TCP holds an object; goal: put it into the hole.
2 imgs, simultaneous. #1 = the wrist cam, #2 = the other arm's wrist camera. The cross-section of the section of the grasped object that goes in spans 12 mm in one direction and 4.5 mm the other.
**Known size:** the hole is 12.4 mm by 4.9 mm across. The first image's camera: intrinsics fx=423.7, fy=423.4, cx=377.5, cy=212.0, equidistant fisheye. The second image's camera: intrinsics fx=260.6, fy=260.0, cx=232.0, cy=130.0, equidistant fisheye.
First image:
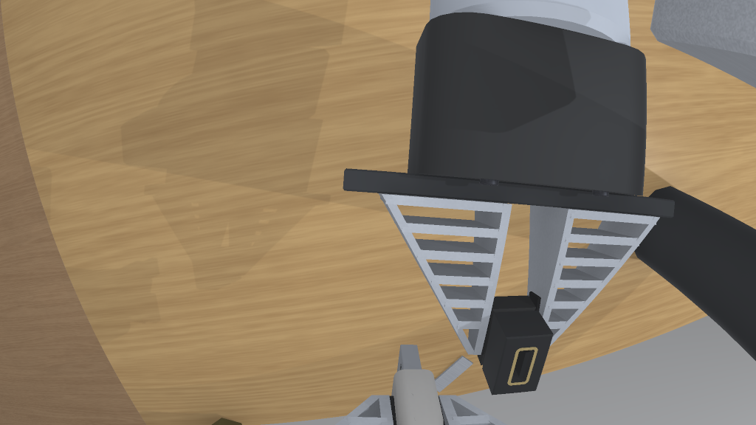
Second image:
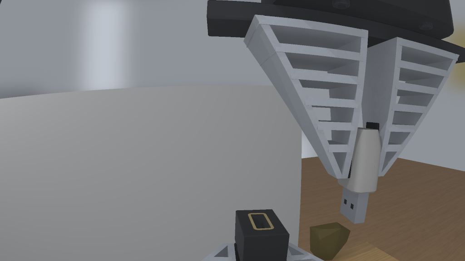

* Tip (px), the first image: (406, 361)
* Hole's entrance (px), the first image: (522, 366)
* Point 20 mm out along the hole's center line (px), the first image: (545, 415)
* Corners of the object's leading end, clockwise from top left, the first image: (400, 343), (417, 344), (412, 377), (396, 377)
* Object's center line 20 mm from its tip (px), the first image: (414, 414)
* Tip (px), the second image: (351, 217)
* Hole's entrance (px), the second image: (260, 220)
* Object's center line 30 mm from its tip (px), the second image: (360, 137)
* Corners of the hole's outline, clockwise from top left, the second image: (250, 214), (263, 213), (271, 228), (256, 228)
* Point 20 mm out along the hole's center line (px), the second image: (263, 165)
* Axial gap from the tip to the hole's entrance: 0.1 mm
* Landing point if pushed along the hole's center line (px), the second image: (351, 218)
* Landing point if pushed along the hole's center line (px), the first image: (406, 361)
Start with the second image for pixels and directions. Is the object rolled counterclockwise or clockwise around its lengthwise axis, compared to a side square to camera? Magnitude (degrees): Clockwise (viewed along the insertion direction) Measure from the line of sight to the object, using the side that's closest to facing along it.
Counterclockwise, 32.4°
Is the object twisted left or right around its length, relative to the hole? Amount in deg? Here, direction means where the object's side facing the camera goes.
Left, 2.1°
